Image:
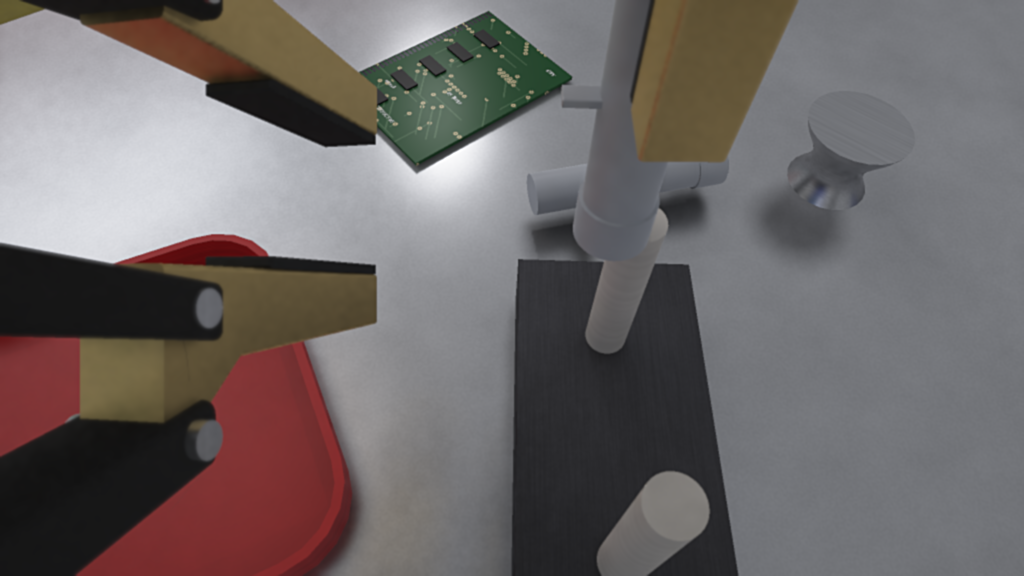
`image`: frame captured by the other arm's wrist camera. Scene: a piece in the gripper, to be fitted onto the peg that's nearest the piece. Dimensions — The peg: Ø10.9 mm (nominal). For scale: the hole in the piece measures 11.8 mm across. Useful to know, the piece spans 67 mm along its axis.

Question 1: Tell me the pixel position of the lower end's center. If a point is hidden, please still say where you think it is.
(610, 232)
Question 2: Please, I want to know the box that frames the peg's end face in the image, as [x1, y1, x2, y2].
[616, 201, 668, 242]
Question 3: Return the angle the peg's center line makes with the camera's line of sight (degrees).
40 degrees
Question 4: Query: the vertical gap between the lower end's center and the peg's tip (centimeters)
0.1 cm
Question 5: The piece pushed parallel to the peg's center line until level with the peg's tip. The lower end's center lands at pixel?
(609, 235)
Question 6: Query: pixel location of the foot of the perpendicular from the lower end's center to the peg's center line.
(643, 218)
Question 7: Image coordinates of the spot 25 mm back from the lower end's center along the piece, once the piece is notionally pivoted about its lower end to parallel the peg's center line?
(633, 142)
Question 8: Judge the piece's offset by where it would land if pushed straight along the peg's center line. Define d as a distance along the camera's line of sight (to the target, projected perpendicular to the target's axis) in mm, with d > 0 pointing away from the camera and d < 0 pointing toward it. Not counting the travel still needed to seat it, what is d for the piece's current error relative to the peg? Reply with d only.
-6
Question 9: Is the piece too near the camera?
Yes
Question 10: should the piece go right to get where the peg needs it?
yes
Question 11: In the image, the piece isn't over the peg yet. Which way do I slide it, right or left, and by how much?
Right, 6 mm
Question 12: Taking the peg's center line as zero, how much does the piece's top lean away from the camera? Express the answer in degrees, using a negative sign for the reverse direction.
3
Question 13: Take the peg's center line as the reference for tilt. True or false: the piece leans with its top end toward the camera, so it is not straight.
False
